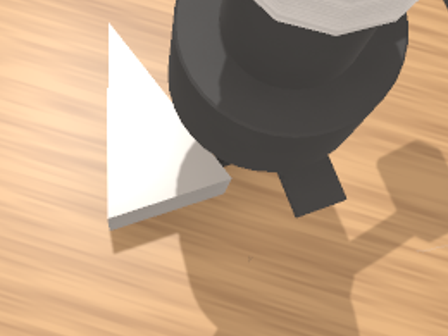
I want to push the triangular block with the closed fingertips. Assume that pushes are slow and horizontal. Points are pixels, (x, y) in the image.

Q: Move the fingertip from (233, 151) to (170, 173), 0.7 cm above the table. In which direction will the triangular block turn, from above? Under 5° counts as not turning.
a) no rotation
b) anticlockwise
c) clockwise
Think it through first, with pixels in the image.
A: In the image, it goes mostly left.
The center of mass is at (148, 147). Projected to the push's height, it's at (147, 153).
The push's line passes below the center of mass.
Pushing left, below the center of mass, turns it clockwise.
Answer: c
